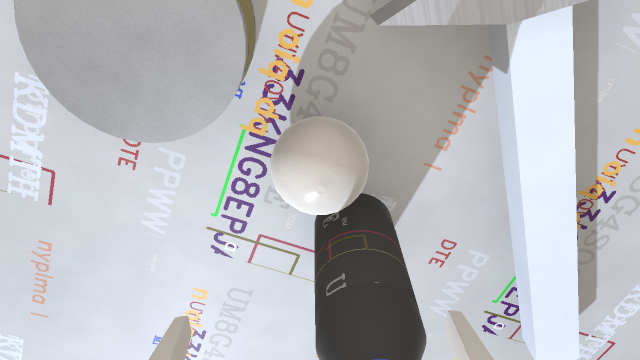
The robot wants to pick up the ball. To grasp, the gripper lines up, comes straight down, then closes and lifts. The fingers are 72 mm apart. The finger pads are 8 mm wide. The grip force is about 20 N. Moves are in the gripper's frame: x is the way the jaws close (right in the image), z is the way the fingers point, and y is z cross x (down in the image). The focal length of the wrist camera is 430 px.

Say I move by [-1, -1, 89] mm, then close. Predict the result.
It's held firmly, and lifts cleanly.

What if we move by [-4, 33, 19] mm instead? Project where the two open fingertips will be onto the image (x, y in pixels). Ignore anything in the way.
[206, 349] and [409, 345]

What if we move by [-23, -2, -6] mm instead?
[96, 340] and [368, 334]
